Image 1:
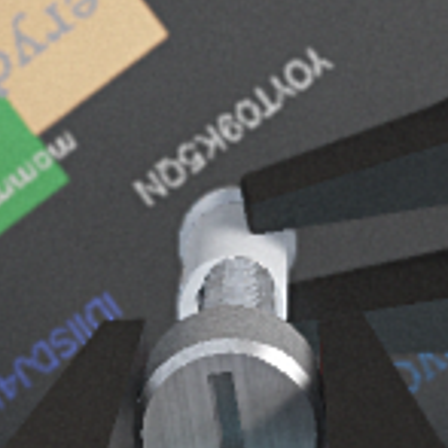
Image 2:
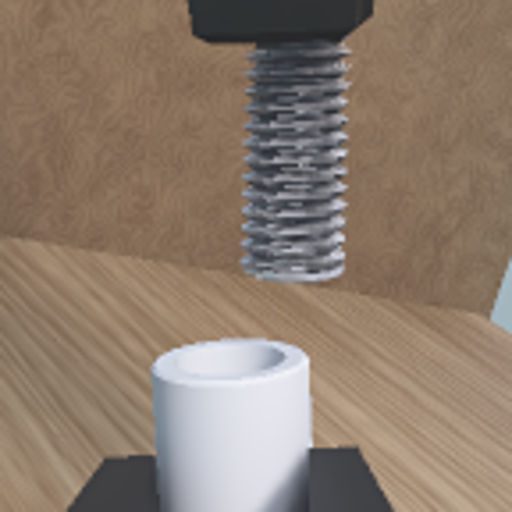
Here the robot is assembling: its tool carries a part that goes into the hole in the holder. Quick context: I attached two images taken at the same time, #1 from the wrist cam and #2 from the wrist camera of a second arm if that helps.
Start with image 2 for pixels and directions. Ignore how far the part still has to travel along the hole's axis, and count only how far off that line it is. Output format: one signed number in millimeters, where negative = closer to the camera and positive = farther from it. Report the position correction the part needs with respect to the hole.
2.5

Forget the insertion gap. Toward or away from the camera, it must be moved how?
Away from the camera

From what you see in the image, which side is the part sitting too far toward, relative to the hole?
The right

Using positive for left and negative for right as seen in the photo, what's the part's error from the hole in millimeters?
-6.3 mm

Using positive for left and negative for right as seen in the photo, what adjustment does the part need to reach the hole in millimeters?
+6.3 mm

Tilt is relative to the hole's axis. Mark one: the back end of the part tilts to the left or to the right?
right
